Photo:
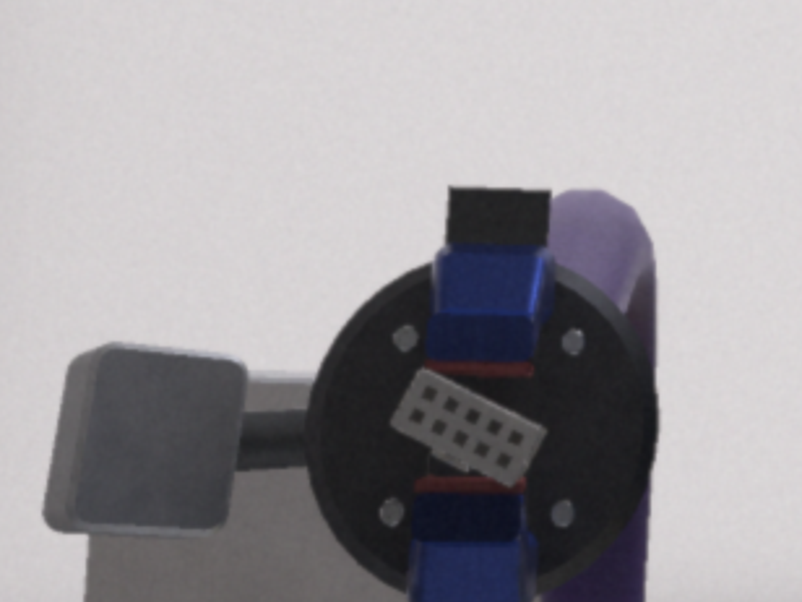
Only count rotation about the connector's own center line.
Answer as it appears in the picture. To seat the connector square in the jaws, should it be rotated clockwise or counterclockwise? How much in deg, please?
25 deg counterclockwise
